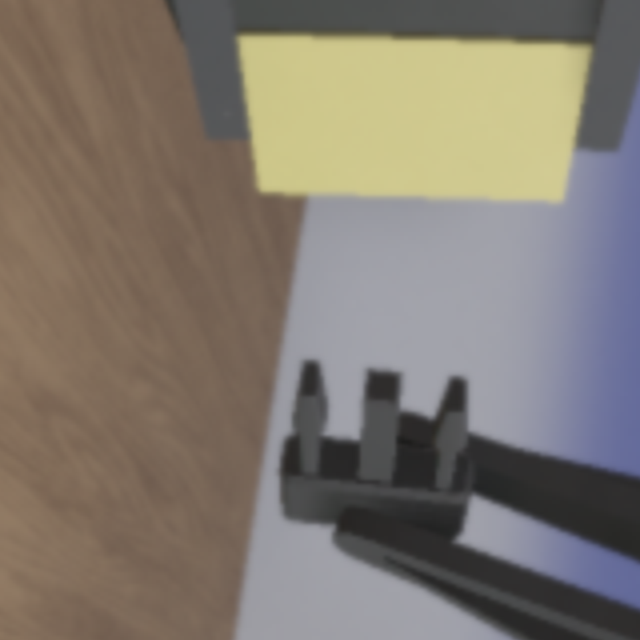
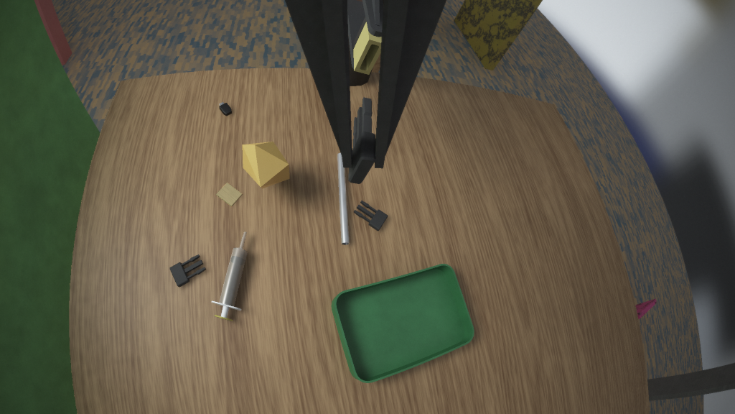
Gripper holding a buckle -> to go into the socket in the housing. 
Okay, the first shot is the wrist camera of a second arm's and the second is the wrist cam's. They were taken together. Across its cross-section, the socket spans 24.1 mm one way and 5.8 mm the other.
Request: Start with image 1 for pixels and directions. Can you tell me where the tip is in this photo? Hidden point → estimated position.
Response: (382, 386)
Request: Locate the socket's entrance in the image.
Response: (412, 145)
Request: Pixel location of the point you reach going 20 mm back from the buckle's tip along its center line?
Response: (378, 447)
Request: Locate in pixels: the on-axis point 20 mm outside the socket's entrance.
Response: (410, 237)
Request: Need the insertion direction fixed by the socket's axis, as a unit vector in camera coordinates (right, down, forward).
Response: [0.00, -0.41, -0.91]
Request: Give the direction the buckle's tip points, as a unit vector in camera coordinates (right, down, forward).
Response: [0.04, -0.44, -0.90]
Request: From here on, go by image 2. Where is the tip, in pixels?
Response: (362, 109)
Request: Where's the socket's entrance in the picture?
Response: (369, 57)
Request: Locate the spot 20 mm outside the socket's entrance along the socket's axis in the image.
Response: (370, 76)
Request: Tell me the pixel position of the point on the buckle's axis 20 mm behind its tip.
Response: (361, 136)
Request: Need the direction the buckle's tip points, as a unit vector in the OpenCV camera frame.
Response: [0.01, -0.92, 0.40]
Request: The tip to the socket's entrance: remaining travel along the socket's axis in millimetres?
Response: 50 mm
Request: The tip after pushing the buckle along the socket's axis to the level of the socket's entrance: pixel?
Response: (360, 58)
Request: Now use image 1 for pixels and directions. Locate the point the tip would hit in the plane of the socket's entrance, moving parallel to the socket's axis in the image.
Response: (381, 193)
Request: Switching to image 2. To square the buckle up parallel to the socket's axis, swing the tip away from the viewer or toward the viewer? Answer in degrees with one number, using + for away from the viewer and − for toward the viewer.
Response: 0.7
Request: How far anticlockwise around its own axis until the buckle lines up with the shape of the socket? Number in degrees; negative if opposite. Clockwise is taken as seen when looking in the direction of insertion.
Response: -4.4
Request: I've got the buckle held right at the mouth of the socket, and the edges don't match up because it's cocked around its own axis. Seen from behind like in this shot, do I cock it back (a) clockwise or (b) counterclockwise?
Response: a
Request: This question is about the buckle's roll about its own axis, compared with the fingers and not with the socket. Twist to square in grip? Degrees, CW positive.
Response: -16.0°
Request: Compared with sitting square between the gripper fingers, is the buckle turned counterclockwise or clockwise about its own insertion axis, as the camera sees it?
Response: Clockwise
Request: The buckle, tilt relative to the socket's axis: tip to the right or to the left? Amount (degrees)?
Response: 2.9° right
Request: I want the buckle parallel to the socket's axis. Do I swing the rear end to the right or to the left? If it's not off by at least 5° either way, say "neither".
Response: neither
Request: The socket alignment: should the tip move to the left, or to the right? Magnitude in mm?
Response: 6 mm right
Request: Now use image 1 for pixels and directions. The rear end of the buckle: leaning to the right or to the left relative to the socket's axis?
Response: Left
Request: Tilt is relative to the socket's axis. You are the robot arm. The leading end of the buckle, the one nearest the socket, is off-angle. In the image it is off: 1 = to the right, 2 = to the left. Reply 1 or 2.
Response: 1
